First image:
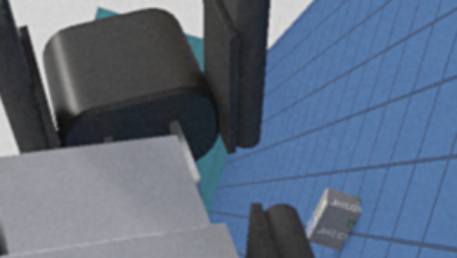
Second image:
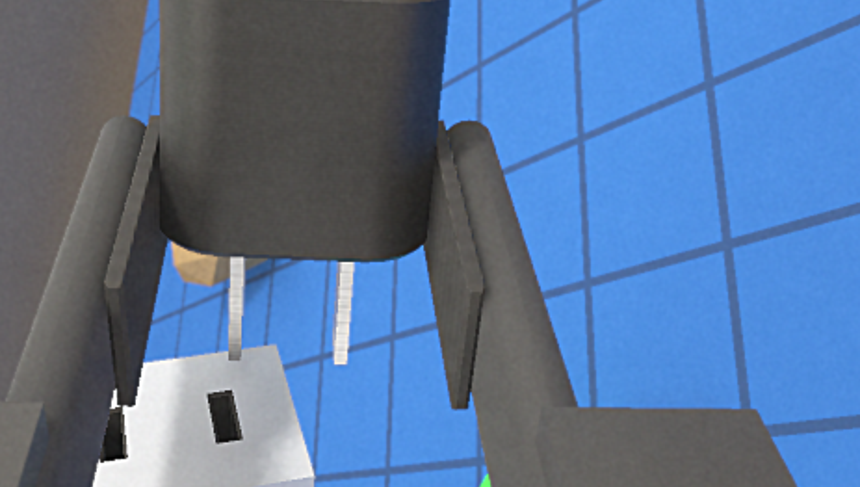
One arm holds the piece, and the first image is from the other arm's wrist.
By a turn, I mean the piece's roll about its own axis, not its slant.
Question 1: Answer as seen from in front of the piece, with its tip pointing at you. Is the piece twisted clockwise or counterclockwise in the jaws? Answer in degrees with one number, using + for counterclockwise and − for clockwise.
0
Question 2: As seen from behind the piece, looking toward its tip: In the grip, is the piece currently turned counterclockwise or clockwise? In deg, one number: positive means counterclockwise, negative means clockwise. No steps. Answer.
0
